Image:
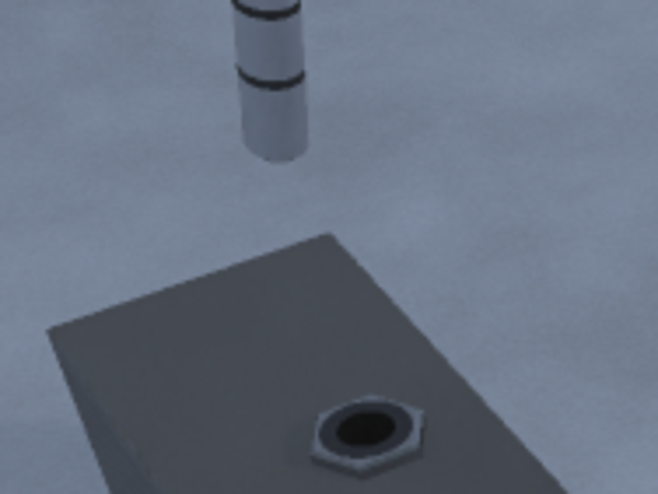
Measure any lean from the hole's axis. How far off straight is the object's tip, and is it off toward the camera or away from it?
7°, away from the camera
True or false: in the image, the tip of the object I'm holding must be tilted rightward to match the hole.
True
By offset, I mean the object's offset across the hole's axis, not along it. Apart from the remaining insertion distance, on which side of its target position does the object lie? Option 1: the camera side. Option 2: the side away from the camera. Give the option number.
2
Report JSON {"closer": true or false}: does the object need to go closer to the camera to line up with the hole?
{"closer": true}
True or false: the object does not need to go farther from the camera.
True
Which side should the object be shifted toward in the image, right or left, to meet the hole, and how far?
Right, 1.4 mm
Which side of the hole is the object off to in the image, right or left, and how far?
Left, 1.4 mm
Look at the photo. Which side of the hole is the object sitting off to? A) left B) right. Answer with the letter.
A
